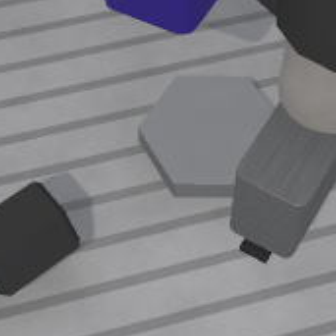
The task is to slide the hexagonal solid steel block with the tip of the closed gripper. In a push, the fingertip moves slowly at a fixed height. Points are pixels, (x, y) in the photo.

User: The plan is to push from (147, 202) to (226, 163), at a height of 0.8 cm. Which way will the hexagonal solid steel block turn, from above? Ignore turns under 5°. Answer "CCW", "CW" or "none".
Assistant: CCW
